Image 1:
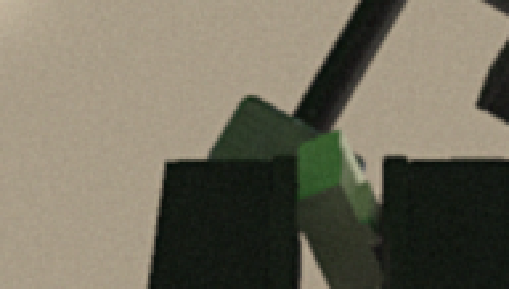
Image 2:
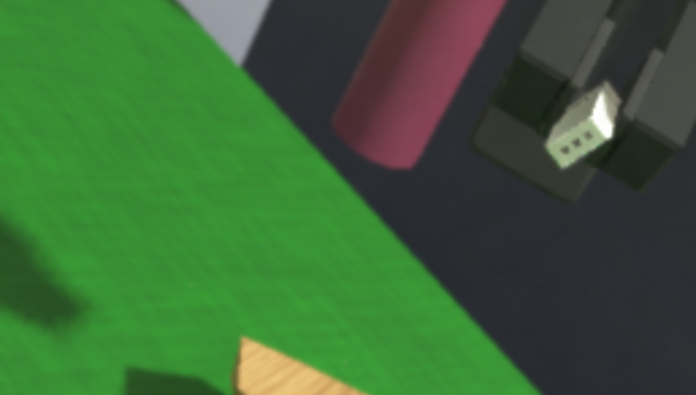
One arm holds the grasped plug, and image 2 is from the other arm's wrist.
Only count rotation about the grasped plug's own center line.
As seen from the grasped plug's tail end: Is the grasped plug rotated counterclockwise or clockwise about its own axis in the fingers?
Counterclockwise
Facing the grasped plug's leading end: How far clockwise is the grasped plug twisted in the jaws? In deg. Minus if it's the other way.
23
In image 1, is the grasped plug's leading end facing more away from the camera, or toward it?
Away
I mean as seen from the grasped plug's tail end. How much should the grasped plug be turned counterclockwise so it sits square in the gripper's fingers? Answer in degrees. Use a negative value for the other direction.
-23
